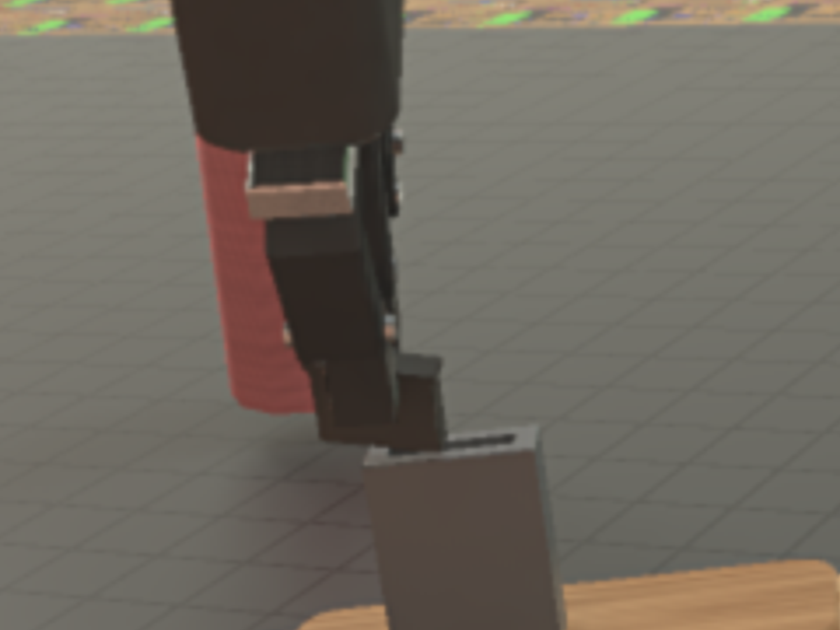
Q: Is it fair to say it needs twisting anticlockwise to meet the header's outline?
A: Yes
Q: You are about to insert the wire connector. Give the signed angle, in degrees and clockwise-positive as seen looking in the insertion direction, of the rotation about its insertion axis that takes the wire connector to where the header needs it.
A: -12°
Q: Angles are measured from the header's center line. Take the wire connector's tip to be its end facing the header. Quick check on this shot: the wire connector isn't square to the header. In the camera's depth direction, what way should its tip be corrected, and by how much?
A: Toward the camera, 25°
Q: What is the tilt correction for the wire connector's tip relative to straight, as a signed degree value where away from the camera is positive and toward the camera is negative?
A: -25°
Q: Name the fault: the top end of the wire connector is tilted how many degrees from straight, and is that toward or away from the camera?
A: 25 degrees toward the camera
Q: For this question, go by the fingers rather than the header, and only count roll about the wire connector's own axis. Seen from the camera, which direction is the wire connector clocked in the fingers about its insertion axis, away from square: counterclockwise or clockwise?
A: clockwise
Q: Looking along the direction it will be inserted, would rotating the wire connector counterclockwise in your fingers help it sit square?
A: Yes
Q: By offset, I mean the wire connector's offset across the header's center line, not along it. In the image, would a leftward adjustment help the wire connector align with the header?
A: No
